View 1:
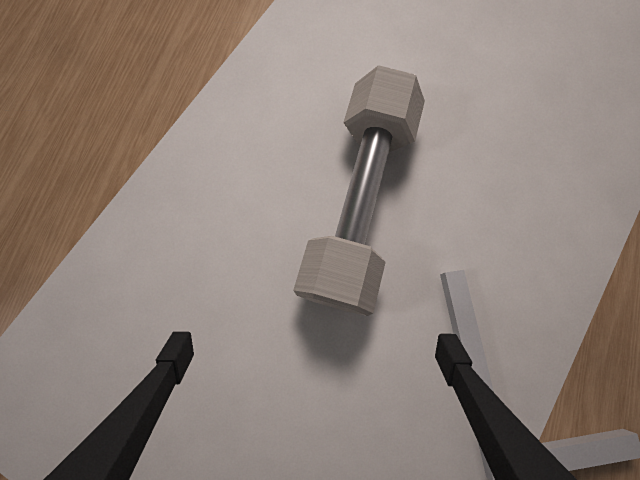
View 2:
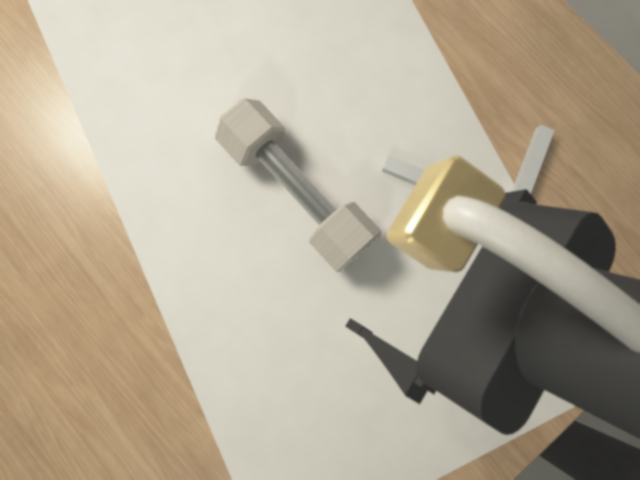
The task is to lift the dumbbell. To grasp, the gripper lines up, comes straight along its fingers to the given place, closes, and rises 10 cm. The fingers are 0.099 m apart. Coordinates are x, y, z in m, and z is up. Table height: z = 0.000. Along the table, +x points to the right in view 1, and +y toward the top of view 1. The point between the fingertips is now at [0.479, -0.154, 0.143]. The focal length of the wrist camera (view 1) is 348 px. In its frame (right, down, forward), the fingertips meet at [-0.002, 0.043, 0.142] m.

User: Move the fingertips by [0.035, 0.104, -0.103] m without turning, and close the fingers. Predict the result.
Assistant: It slips out of the fingers as they lift.
